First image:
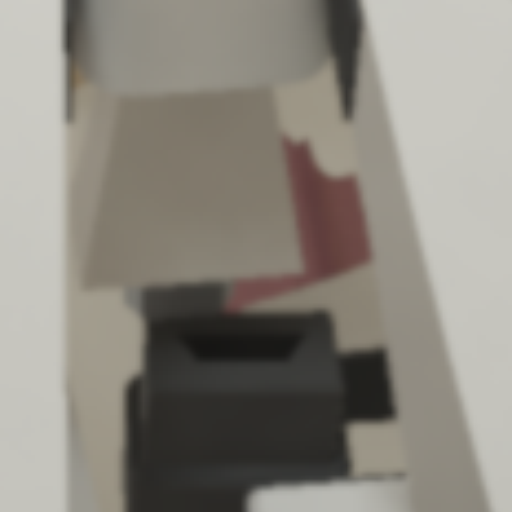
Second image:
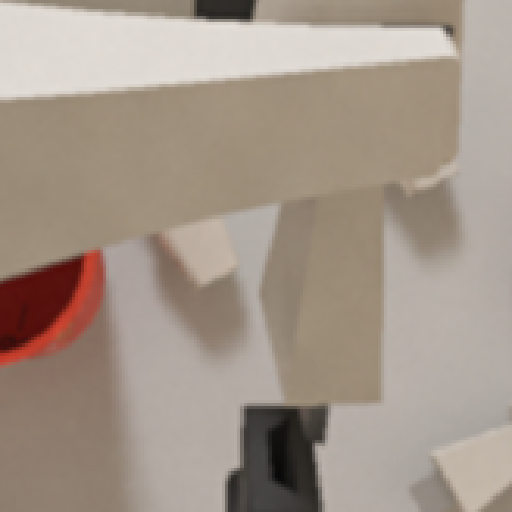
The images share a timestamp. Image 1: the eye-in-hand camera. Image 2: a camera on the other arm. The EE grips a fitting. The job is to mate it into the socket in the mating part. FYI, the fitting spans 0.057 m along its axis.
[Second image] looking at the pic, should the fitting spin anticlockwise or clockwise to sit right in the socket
clockwise

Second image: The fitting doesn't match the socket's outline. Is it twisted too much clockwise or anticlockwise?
anticlockwise

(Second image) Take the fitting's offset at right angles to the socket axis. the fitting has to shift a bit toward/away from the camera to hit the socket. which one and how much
toward, 5.2 mm

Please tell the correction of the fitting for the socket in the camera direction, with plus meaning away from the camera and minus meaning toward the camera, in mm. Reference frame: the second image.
-5.2 mm

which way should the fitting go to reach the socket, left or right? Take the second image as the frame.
left

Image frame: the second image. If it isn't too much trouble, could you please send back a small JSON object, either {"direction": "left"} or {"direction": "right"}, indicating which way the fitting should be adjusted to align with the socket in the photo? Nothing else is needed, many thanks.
{"direction": "left"}

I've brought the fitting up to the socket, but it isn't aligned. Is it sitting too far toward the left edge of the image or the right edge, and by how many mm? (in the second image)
The right edge, 2.5 mm

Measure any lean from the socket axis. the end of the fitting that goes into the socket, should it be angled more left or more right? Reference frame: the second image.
right
